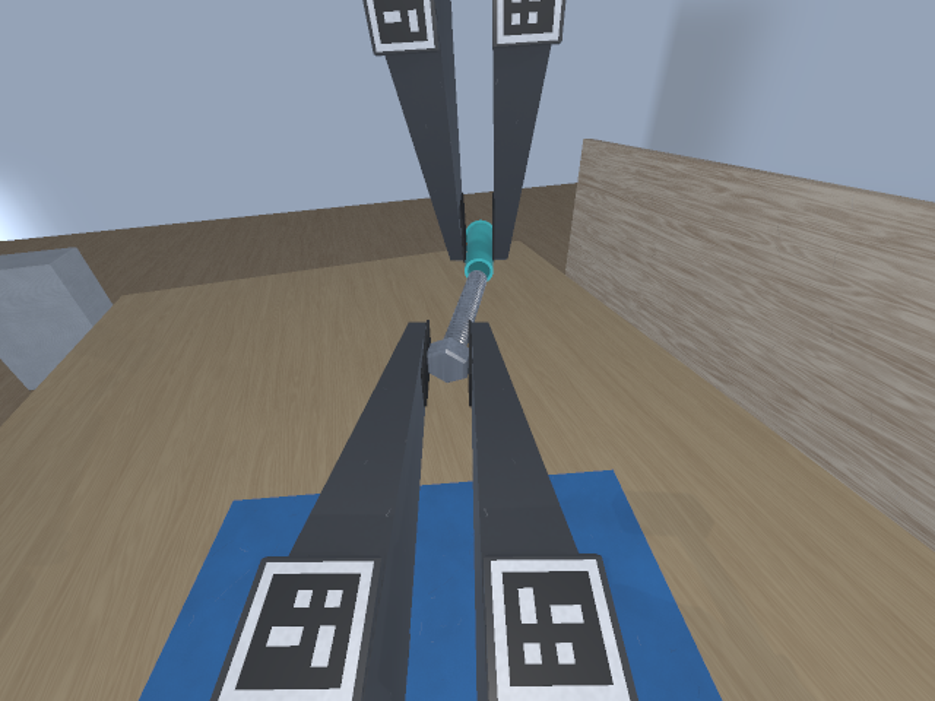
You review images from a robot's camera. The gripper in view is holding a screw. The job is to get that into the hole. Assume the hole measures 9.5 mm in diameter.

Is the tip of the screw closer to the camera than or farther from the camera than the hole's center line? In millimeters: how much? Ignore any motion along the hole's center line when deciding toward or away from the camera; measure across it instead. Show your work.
Tip at [477, 278], hole at [478, 271]
Gap along the axis ≈ 8.6 mm
Pushed straight in, it lands at [478, 267]
Its miss has a component of 3.8 px closer to the camera
Scale that way ≈ 2.12 px/mm
Offset = 3.8 / 2.12 = 1.8 mm
Answer: 1.8 mm closer
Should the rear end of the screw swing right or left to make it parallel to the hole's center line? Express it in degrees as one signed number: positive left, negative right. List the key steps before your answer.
Tip at [477, 278]
50 mm back along its center line: [447, 363]
If it were straight, that would be at [473, 365]
The difference has a component of 25.5 px left
At about 3.3 px/mm, that's 25.5 / 3.3 = 7.7 mm
Its rear end leans asin(7.7 / 50) = 9° that way, so its tip points right
Answer: -9
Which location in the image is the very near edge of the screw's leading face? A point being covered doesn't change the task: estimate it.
[478, 270]
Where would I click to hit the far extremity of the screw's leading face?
[477, 286]
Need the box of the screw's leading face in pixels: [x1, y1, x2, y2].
[468, 270, 487, 286]
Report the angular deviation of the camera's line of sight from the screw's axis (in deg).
33
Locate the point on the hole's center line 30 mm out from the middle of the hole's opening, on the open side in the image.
[476, 314]
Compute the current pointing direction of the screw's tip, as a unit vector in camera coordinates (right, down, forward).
[0.20, -0.66, 0.73]
